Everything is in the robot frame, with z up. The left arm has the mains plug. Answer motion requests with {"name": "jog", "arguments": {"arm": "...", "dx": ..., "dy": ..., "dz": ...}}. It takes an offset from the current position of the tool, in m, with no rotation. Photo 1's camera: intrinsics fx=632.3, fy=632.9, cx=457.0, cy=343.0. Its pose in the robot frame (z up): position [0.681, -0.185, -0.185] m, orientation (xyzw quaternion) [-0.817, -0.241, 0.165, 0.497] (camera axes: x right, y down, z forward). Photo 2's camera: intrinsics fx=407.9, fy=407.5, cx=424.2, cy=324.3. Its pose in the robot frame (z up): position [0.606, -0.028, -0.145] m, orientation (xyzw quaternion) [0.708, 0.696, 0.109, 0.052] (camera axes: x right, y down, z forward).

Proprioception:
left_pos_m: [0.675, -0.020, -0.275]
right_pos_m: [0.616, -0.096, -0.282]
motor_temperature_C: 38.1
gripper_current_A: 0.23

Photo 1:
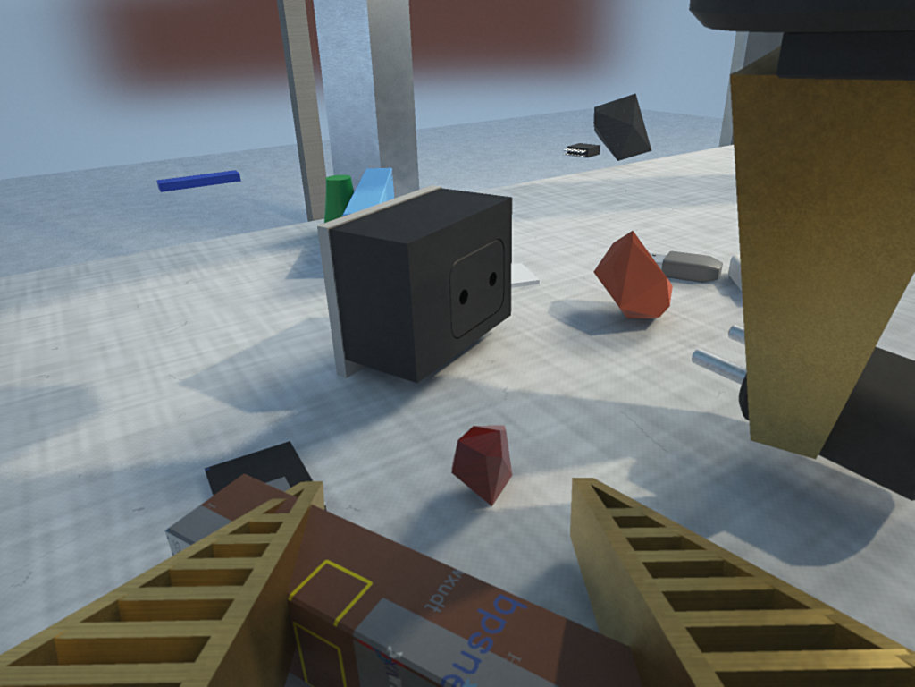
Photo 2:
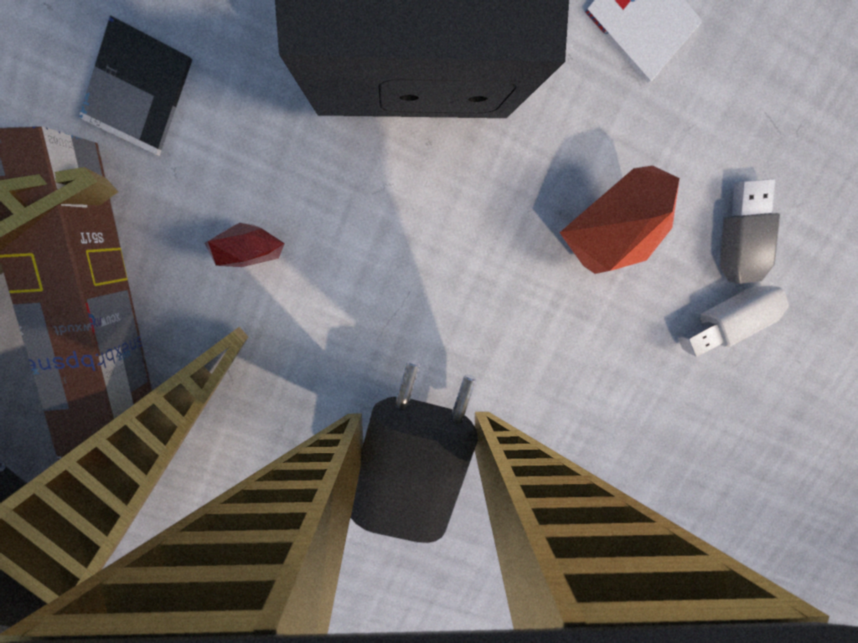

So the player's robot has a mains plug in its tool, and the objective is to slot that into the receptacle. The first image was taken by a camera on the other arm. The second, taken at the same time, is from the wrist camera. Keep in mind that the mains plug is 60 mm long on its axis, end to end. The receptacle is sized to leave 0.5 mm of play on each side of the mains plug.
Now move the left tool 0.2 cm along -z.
{"name": "jog", "arguments": {"arm": "left", "dx": 0.000, "dy": 0.000, "dz": -0.002}}
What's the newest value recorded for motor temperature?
38.1 C
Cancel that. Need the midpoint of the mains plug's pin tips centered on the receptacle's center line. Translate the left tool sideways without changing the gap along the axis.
{"name": "jog", "arguments": {"arm": "left", "dx": 0.000, "dy": 0.000, "dz": 0.001}}
